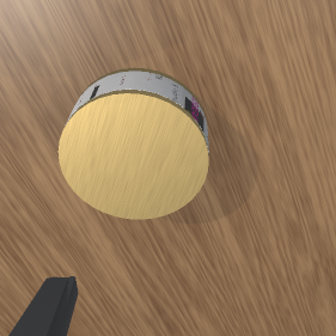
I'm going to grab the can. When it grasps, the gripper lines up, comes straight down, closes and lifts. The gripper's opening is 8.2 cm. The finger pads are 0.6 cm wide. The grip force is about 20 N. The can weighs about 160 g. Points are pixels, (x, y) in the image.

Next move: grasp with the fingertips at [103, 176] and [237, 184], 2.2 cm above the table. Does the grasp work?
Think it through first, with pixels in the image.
Way in: a finger hits the can at [98, 191].
Answer: No.
